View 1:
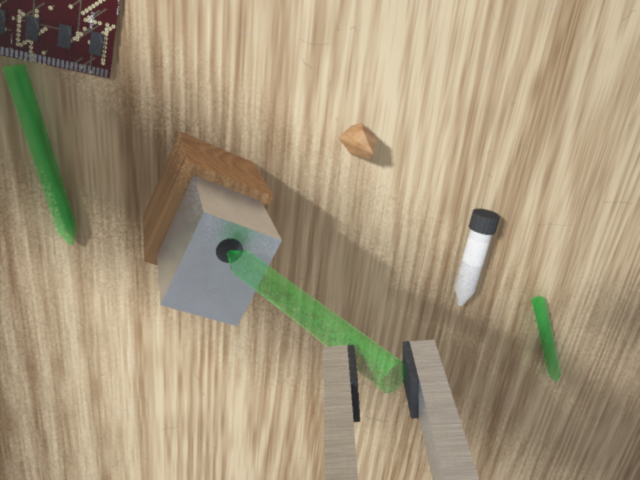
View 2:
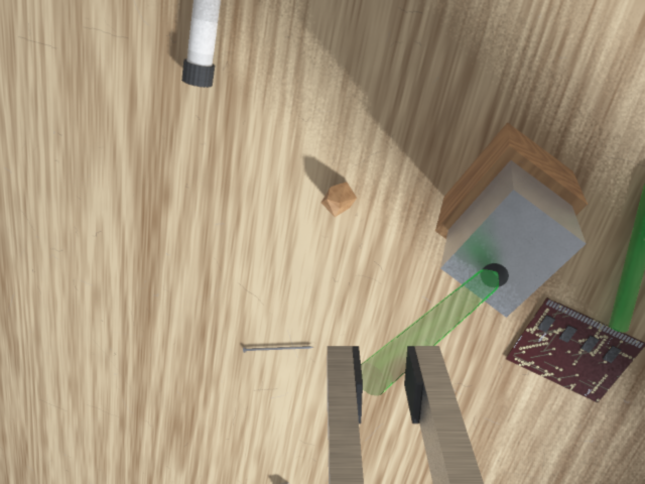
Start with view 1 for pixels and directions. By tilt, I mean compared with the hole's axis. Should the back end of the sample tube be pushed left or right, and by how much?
Left, 21°

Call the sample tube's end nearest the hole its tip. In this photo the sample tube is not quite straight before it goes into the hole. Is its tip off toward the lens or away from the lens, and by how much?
Toward the lens, 6°

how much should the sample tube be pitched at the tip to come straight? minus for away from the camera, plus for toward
-6°

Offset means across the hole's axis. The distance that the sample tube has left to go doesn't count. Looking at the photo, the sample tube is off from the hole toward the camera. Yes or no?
No

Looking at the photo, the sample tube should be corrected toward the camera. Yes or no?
Yes

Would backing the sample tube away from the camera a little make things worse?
Yes
